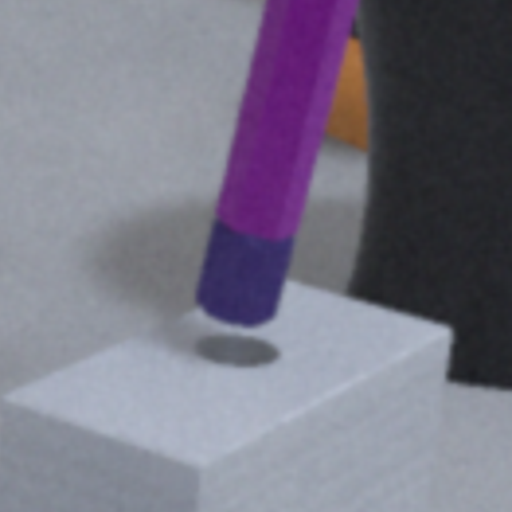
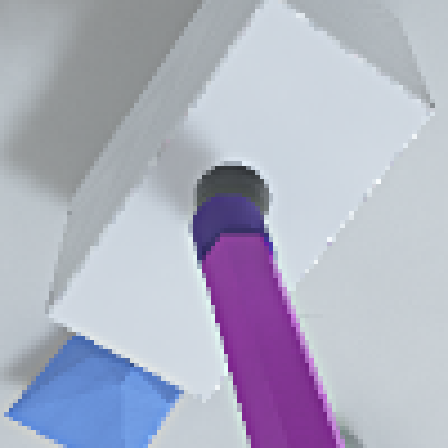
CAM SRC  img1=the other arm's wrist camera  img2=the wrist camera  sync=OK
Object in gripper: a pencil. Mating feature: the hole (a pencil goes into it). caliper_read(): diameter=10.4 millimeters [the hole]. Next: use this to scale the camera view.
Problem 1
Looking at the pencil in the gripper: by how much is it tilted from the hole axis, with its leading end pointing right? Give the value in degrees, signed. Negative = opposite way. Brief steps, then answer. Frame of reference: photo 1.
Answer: Leading end at (233, 313)
30 mm back along its center line: (295, 66)
If it were straight, that would be at (257, 59)
The difference has a component of 38.3 px right
At about 9.05 px/mm, that's 38.3 / 9.05 = 4.2 mm
Its rear end leans asin(4.2 / 30) = 8° that way, so its leading end points left
Answer: -8

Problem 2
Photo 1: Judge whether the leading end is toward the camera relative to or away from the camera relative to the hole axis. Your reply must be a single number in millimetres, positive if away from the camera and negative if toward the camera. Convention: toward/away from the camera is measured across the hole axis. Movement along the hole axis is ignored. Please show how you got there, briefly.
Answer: Photo 1: leading end at (233, 313), hole at (236, 350)
Photo 2: leading end at (226, 224), hole at (232, 198)
Let g be the gap along the axis, d the offset away from photo 1's camera, and s the offset to the right in photo 1
s ≈ -0.8 mm
In photo 1 it looks 4.2 mm out along the axis: 0.93 g + 0.36 d = 4.2
In photo 2 it looks 3.3 mm out along the axis: 0.41 g - 0.91 d + 0.05 s = 3.3
Solving: g = 5.1 mm, d = -1.4 mm
Answer: -1.4

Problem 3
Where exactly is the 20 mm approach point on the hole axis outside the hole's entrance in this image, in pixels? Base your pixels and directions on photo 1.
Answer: (252, 187)

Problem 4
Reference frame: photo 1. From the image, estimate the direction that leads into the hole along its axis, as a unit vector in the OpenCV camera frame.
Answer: [-0.06, 0.89, 0.45]

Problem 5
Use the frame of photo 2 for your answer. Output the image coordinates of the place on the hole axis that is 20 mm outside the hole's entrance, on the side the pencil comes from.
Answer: (233, 266)

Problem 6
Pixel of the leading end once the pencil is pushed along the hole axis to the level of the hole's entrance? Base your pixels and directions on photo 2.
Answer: (226, 208)

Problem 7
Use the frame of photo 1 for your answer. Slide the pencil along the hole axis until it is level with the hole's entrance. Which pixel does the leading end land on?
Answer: (229, 354)
